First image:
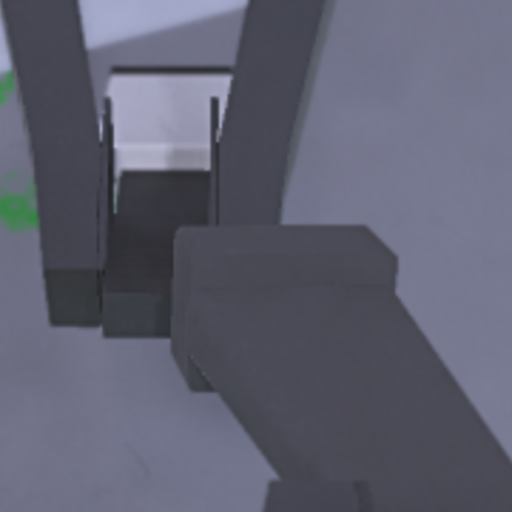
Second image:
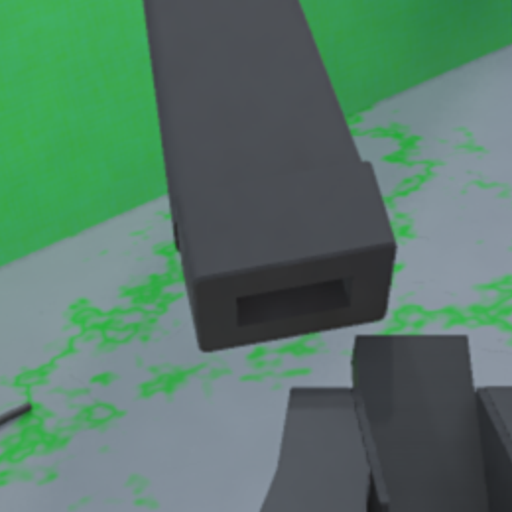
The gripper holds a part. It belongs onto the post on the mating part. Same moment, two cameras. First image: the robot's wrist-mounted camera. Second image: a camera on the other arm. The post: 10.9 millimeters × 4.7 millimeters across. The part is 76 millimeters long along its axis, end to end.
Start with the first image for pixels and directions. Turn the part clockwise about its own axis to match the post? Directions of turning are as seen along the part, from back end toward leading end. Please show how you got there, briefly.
Across its leading end, its midline runs from (171, 292) to (365, 289)
Matched to the post, that would run from (171, 296) to (365, 285)
So it's rolled about 2° clockwise
=> no
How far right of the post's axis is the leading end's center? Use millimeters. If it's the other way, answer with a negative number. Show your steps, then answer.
Leading end at (269, 291), post at (155, 315)
Gap along the axis ≈ 3.0 mm
Pushed straight on, it lands at (268, 281)
Its miss has a component of 112.9 px right
Scale that way ≈ 9.94 px/mm
Offset = 112.9 / 9.94 = 11.4 mm
=> 11.4
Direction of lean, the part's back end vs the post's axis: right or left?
right
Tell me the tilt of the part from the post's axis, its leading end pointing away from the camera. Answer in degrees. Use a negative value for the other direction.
2
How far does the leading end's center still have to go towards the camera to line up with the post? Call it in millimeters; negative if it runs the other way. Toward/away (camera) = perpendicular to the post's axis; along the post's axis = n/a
-3.6
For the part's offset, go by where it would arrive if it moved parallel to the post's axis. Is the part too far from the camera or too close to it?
Too close to the camera, by 3.6 mm.
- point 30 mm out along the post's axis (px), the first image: (146, 437)
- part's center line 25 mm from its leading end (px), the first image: (330, 377)
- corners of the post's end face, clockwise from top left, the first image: (101, 293), (209, 293), (209, 338), (102, 337)
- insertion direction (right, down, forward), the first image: [0.03, -0.48, 0.88]
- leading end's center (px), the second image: (294, 302)
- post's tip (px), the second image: (408, 348)
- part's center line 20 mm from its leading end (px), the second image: (254, 144)
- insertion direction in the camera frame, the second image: [-0.01, 0.88, -0.47]
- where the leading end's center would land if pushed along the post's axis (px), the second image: (295, 327)
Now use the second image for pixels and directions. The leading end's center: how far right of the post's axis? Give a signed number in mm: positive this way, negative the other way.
-10.7
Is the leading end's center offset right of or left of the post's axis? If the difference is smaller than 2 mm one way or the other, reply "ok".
left
